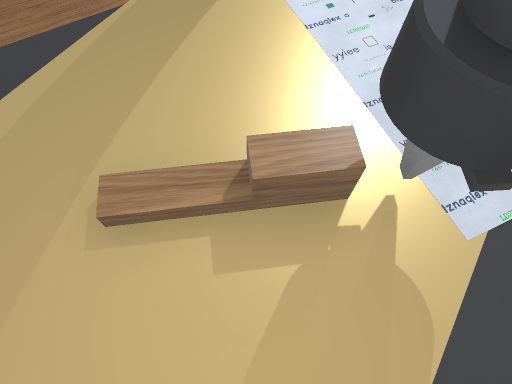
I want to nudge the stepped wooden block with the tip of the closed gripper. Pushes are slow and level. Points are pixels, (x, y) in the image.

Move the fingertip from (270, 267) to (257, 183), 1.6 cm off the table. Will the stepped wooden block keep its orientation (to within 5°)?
Yes.
